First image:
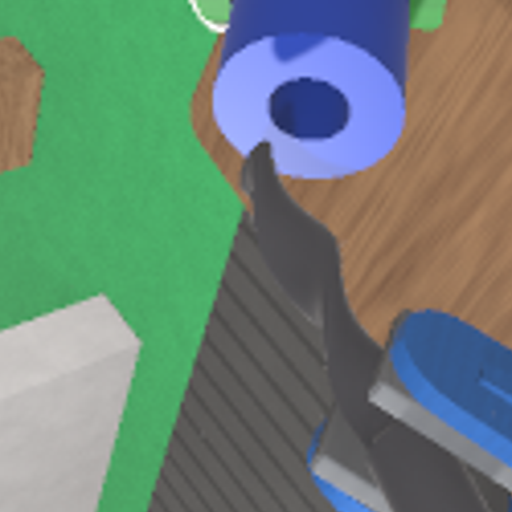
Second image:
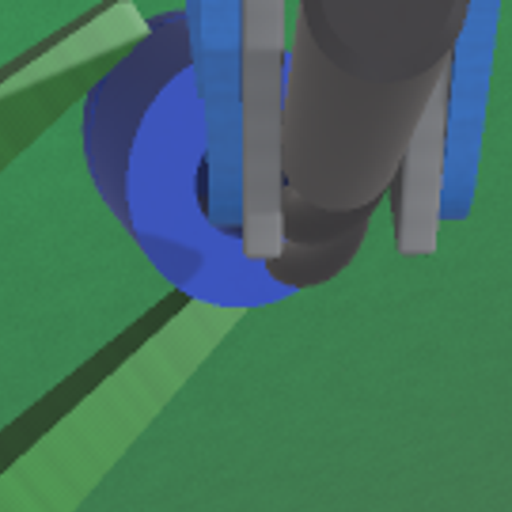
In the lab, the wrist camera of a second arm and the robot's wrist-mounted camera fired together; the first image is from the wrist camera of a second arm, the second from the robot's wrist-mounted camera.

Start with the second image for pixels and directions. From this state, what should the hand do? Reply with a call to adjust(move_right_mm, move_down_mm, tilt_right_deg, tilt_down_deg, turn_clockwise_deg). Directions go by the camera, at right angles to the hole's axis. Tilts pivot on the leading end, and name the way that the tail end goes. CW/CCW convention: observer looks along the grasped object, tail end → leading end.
adjust(-3.0, -3.8, 12, 24, 0)
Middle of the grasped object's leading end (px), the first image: (255,166)
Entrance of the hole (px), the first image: (308,110)
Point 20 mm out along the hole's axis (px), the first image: (291,240)
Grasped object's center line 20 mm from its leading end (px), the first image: (328,302)
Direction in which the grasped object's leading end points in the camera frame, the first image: [-0.43, -0.71, 0.56]
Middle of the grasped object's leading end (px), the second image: (308,253)
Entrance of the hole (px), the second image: (246,182)
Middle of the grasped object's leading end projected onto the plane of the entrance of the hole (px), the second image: (279,227)
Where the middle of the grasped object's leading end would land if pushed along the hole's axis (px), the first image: (265,111)

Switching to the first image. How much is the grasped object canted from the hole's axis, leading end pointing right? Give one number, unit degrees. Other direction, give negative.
-27

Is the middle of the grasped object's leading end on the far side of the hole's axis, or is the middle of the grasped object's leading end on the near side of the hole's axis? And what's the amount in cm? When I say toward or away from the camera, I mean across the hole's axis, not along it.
0.12 cm to the far side

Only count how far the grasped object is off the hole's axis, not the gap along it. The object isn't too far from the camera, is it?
Yes, it is.
